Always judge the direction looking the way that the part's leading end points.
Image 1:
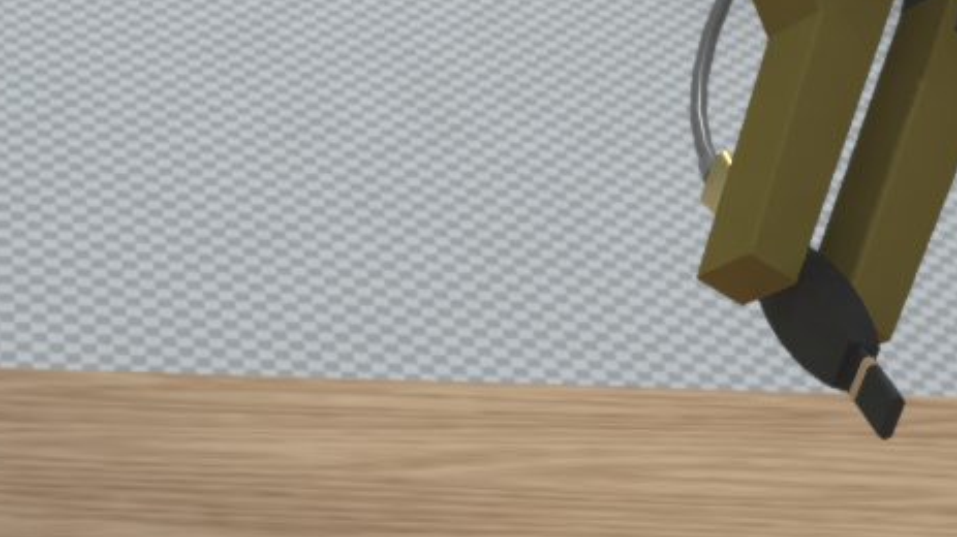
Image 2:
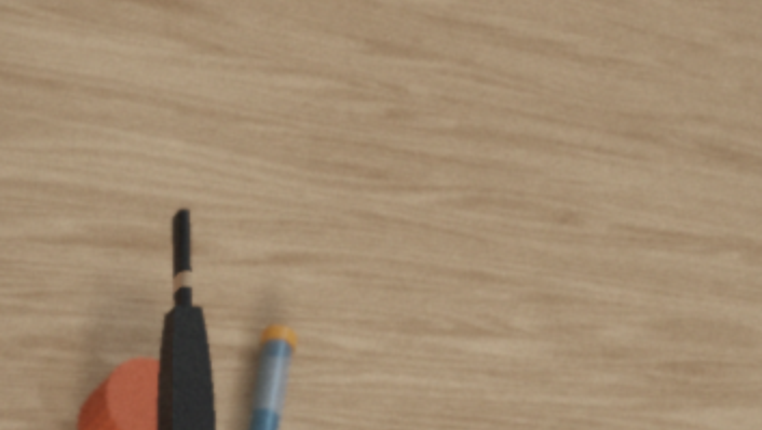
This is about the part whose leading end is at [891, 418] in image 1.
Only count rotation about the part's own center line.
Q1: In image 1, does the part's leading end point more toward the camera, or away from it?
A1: Toward
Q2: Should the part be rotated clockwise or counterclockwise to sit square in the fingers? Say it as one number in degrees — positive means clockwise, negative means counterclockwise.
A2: -15
